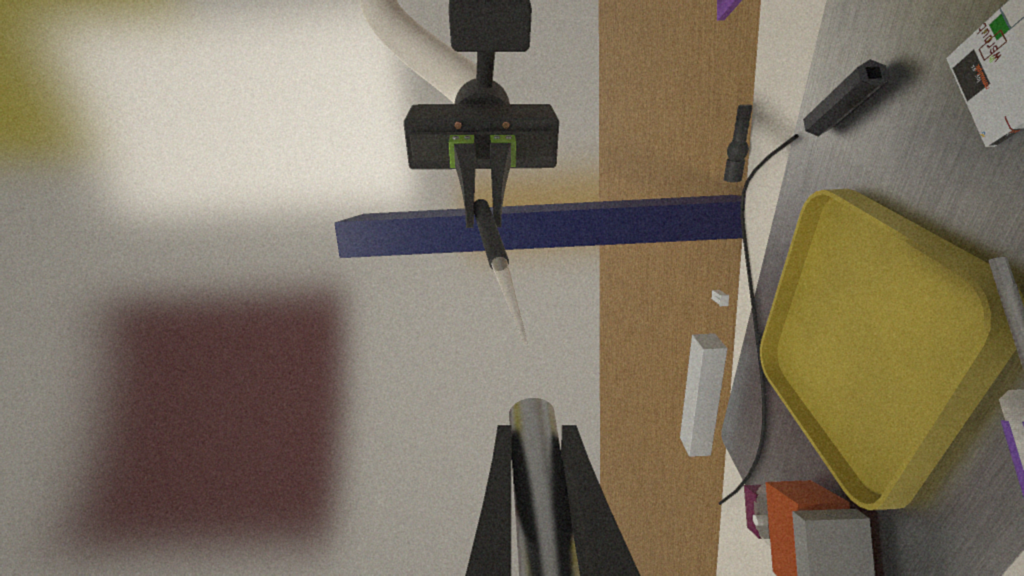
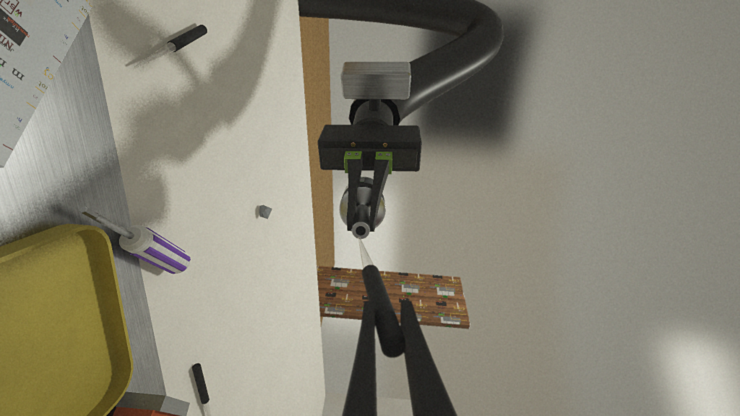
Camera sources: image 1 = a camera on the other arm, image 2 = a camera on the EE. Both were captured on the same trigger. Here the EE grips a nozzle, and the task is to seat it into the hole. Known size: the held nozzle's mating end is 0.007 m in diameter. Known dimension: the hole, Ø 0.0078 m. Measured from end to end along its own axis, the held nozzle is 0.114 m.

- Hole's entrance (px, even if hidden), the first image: (531, 412)
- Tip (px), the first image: (525, 343)
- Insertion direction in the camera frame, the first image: [0.06, 0.57, -0.82]
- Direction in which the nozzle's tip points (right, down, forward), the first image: [0.19, 0.56, -0.80]
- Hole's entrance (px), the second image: (360, 230)
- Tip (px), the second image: (359, 237)
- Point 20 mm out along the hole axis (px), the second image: (359, 240)
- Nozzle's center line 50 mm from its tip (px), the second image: (369, 269)
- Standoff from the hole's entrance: 26.7 mm
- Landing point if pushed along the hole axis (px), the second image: (360, 225)
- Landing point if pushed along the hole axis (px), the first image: (533, 403)
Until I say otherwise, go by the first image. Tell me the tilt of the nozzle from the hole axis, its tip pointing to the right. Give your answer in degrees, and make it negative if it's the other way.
+8
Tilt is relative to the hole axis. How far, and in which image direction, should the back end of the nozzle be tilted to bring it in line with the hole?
8° to the right
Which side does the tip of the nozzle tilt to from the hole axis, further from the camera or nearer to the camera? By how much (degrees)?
Further, 1°
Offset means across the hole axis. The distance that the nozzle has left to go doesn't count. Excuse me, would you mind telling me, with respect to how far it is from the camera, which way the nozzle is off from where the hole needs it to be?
Too near the camera
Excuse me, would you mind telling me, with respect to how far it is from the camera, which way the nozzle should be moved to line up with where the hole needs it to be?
Farther from the camera
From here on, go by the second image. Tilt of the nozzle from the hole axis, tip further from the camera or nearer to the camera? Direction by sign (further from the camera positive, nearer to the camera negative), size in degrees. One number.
+1
